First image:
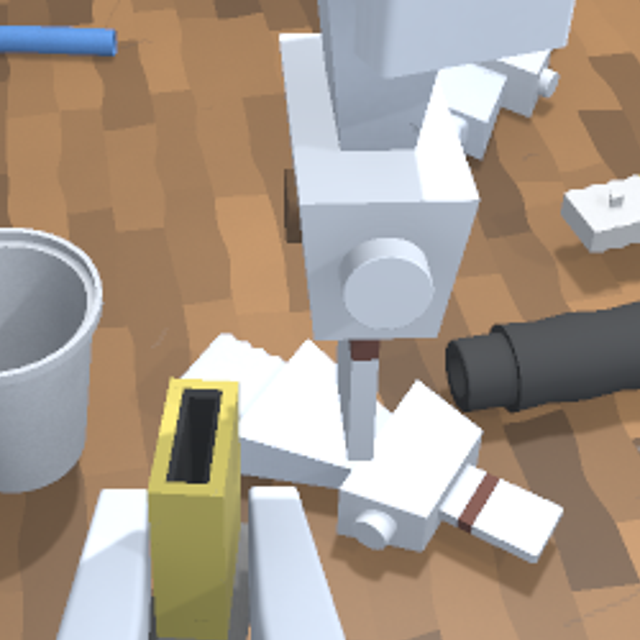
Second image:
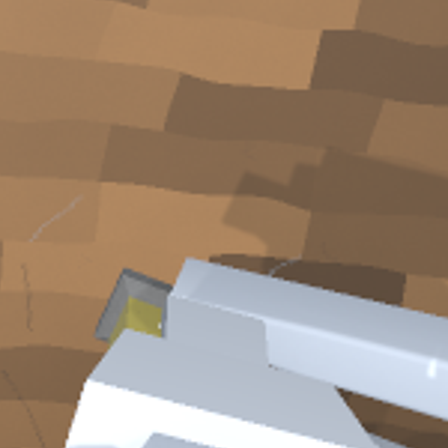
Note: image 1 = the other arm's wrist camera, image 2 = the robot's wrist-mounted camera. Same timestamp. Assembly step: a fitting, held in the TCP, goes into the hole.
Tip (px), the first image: (353, 420)
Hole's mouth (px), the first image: (195, 434)
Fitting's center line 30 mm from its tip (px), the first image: (367, 118)
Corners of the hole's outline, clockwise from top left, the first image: (188, 392), (216, 393), (202, 479), (173, 477)
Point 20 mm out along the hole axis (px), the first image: (187, 245)
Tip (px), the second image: (213, 315)
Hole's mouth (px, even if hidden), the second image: (174, 415)
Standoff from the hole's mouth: 1.3 mm
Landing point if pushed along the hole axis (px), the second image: (213, 309)
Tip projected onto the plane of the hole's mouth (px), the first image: (353, 431)

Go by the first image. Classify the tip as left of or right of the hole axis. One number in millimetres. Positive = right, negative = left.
14.0

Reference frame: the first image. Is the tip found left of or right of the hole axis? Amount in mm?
Right, 14.0 mm

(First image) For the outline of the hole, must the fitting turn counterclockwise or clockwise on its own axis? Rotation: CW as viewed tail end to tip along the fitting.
Clockwise

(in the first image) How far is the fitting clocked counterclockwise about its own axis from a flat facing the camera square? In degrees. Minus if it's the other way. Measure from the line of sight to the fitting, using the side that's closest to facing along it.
7.3

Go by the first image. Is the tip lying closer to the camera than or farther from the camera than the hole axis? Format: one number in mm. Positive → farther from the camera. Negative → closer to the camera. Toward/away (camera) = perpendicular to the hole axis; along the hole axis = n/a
0.5

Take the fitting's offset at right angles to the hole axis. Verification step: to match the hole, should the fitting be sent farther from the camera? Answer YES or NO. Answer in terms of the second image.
YES

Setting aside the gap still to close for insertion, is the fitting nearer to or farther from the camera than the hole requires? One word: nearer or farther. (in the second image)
nearer
